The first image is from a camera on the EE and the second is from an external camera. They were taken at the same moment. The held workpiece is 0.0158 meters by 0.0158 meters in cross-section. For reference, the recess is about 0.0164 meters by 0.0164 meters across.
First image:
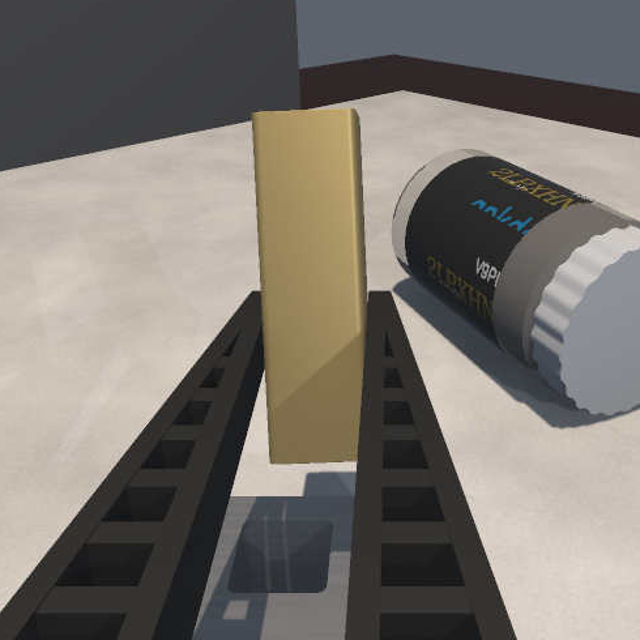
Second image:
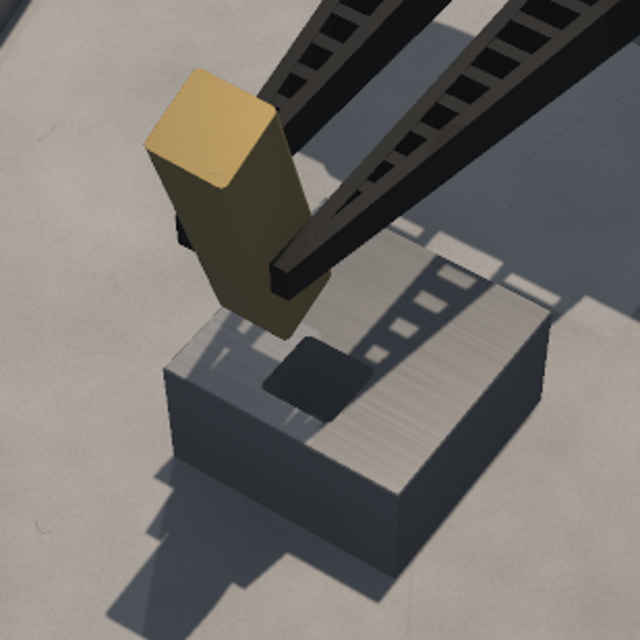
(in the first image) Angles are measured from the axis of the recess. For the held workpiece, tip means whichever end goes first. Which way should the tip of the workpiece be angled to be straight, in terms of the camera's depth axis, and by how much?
Away from the camera, 19°

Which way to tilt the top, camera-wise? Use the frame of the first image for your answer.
Toward the camera.

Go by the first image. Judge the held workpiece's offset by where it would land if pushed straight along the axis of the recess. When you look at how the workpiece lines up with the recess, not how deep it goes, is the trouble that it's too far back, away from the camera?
Yes

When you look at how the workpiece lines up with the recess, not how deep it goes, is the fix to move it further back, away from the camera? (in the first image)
No
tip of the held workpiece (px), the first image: [324, 446]
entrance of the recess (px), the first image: [282, 554]
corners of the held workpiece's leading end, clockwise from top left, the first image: [283, 433], [373, 429], [370, 461], [268, 465]
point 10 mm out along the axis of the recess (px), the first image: [279, 508]
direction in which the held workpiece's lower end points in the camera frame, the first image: [0.04, 1.00, 0.06]
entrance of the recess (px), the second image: [318, 378]
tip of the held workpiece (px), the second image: [275, 287]
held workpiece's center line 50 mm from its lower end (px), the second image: [215, 141]
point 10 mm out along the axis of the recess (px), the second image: [317, 342]
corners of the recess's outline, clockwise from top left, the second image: [307, 333], [377, 370], [329, 425], [258, 387]
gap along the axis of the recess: 21 mm
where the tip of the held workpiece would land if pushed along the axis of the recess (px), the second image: [279, 367]
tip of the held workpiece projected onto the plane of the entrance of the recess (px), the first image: [328, 545]
